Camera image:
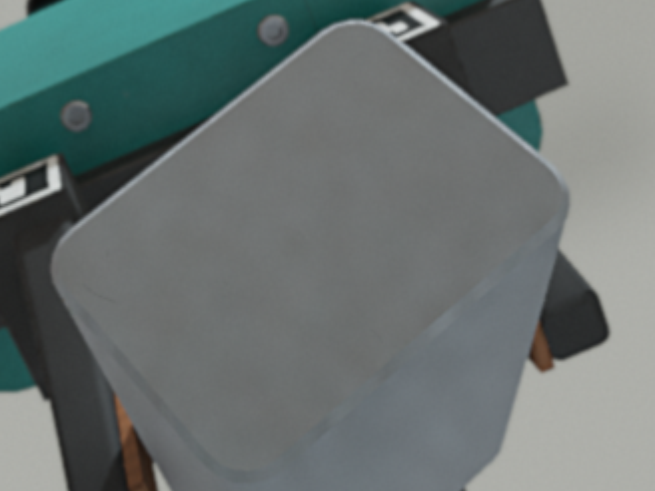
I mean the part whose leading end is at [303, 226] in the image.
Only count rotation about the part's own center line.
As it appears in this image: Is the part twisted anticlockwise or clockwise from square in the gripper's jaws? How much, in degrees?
Anticlockwise, 19°
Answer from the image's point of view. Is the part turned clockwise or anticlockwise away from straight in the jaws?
Anticlockwise
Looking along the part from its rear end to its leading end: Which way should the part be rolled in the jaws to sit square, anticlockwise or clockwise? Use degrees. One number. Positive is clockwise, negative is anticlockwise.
-19
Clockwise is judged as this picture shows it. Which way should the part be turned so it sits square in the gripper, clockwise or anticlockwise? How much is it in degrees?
Clockwise, 19°
